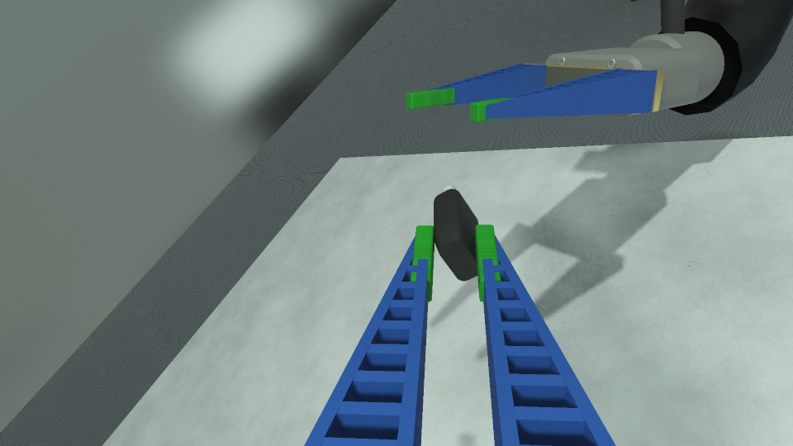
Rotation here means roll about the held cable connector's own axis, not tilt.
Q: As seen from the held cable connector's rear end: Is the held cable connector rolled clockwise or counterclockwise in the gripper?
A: counterclockwise
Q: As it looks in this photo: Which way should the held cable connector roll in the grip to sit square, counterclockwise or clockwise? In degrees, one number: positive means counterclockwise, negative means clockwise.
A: -30.0
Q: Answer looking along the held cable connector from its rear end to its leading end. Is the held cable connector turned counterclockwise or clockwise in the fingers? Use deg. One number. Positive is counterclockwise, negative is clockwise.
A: 30.0
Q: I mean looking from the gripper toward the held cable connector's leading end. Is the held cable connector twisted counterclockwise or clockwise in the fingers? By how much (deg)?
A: counterclockwise, 30.0 degrees
